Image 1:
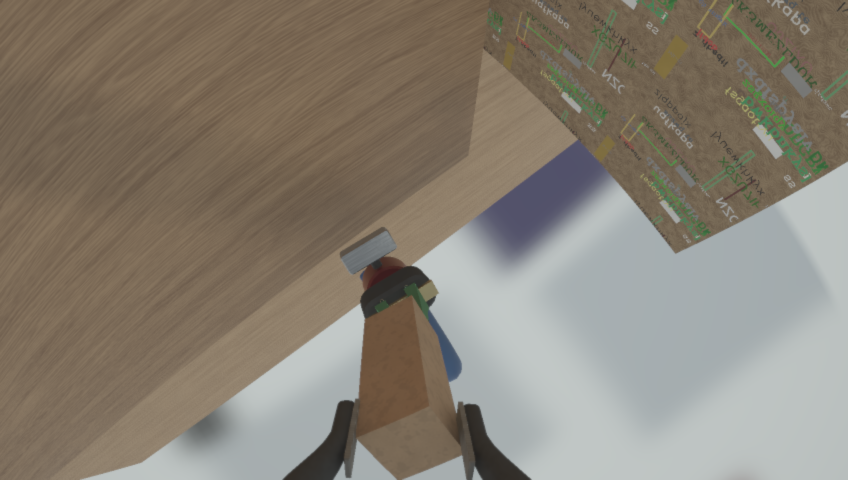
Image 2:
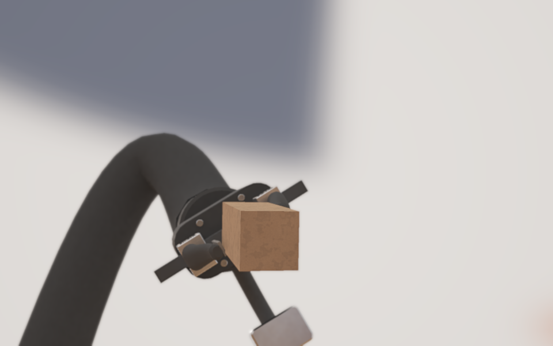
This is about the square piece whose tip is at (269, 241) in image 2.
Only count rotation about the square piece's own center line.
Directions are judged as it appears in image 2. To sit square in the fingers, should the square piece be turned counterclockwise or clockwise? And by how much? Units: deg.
32 deg counterclockwise
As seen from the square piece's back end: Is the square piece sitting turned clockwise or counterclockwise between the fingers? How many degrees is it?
32 deg counterclockwise
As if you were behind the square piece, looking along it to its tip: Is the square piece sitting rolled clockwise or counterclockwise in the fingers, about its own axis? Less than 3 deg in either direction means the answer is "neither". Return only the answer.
counterclockwise
